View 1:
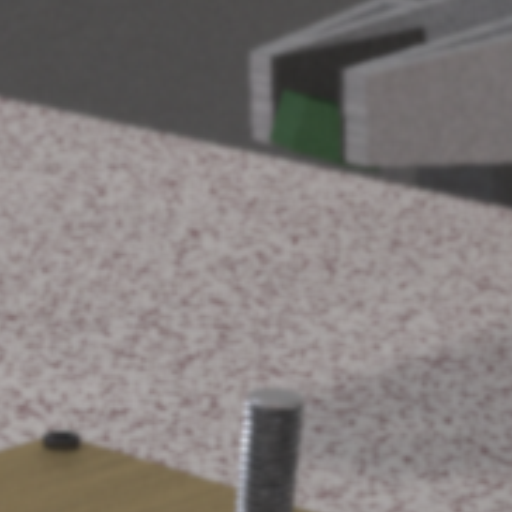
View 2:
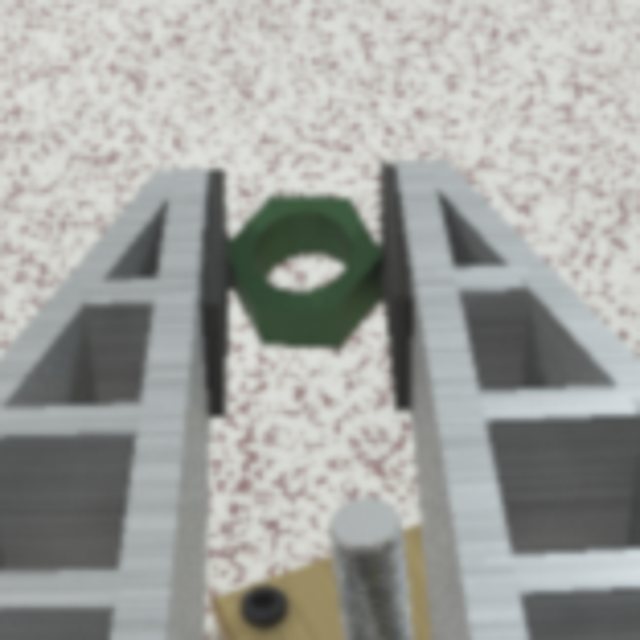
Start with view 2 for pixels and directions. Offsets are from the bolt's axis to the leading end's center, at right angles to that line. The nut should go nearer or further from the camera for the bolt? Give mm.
Further, 1.6 mm.
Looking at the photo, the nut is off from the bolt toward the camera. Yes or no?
Yes
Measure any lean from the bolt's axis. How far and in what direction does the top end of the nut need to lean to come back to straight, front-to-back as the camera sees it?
15.4° away from the camera
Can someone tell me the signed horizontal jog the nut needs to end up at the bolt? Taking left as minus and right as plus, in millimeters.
+2.7 mm
